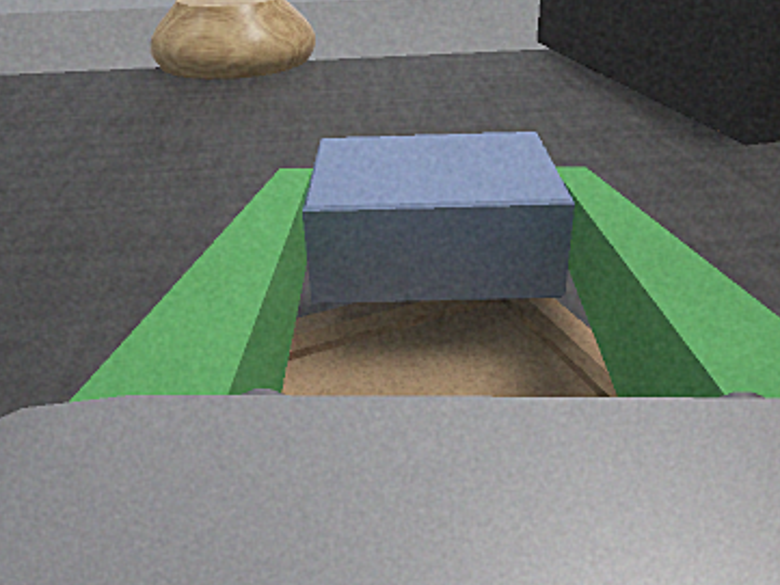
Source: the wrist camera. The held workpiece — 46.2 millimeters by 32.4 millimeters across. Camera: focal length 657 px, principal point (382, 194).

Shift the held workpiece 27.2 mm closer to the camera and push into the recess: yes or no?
No. Roll the held workpiece 24 degrees counterclockwise, as seen from its top. Then make that move, and guide it straight in.
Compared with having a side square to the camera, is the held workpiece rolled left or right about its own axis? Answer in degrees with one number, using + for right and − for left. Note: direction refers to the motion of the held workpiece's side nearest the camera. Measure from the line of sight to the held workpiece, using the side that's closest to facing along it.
3
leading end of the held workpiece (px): (432, 255)
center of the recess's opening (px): (434, 374)
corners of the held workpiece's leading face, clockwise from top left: (330, 221), (528, 216), (560, 297), (316, 303)
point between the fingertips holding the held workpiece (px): (432, 189)
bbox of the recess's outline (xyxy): [264, 285, 626, 511]
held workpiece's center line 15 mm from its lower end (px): (432, 190)
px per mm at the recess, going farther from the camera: 3.9
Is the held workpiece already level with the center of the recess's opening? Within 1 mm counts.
no
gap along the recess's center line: 7.5 mm
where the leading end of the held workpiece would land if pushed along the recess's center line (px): (432, 286)
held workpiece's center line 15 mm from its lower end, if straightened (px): (433, 189)
